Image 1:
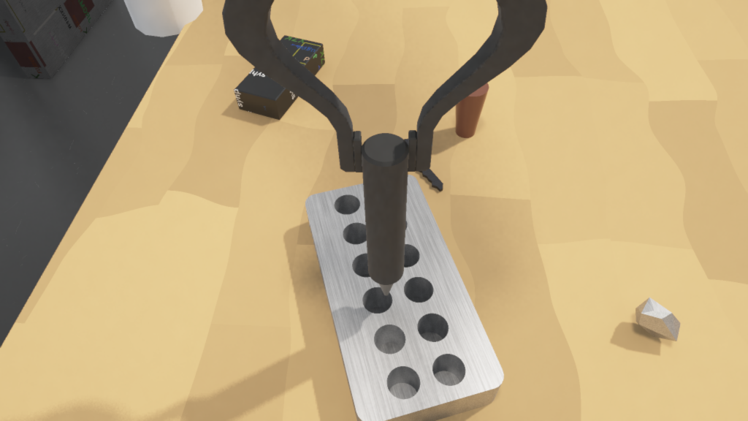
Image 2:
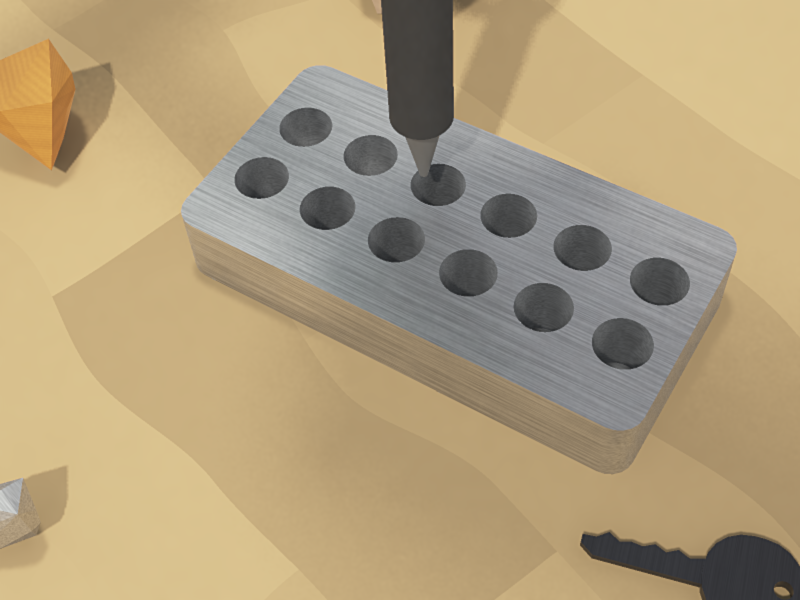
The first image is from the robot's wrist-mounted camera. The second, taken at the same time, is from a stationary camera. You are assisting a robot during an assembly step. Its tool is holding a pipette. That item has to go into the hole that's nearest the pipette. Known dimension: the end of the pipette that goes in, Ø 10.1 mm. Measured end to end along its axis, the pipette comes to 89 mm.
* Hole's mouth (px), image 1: [377, 300]
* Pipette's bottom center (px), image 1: [386, 293]
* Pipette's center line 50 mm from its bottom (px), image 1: [385, 224]
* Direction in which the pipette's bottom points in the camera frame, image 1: [0.02, 0.63, 0.78]
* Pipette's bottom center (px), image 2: [423, 173]
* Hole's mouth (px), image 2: [438, 184]
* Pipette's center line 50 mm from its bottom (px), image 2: [417, 11]
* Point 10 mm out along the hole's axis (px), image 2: [437, 157]
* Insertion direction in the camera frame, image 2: [0.04, 0.57, 0.82]
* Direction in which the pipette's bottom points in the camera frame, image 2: [0.04, 0.58, 0.82]
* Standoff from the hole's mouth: 7 mm
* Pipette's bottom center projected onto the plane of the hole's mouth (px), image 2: [424, 192]
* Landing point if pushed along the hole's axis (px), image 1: [386, 301]

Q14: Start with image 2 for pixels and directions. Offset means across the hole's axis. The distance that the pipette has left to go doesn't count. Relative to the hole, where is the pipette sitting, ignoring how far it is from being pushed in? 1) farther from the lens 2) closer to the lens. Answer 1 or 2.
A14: 2

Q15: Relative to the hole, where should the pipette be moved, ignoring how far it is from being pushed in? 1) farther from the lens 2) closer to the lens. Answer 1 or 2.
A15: 1

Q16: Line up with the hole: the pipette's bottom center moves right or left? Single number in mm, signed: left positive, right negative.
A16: -3

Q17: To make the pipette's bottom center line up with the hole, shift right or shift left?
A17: Right

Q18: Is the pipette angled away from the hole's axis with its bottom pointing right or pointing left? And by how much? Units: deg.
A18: 0°

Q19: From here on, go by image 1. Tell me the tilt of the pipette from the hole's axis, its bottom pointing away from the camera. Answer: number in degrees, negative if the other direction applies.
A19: 0
